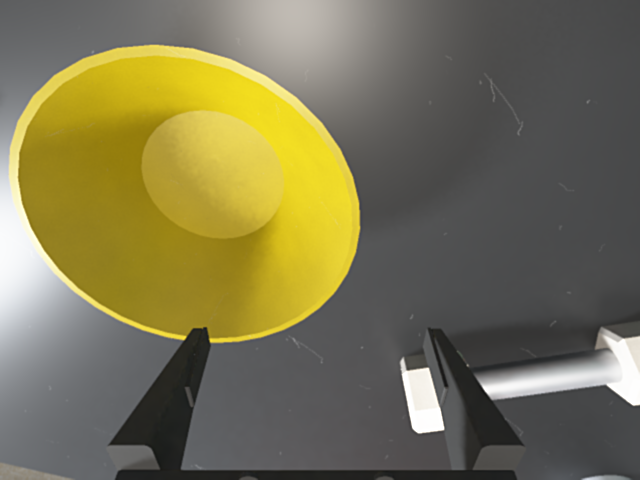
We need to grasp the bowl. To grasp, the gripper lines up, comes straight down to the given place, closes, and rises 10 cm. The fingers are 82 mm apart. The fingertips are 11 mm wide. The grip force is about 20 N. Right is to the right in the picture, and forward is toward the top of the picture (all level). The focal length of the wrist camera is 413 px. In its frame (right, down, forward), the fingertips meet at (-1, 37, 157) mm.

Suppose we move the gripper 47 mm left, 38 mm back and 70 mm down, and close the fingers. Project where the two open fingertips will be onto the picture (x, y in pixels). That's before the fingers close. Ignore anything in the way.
(164, 289) and (307, 290)

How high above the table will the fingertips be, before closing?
36 mm

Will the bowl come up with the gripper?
No.

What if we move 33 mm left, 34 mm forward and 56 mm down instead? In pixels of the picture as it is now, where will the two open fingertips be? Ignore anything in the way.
(149, 187) and (334, 188)

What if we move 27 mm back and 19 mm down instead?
(227, 346) and (407, 346)

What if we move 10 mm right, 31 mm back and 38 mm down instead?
(254, 319) and (418, 320)

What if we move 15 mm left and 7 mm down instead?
(175, 322) and (383, 322)
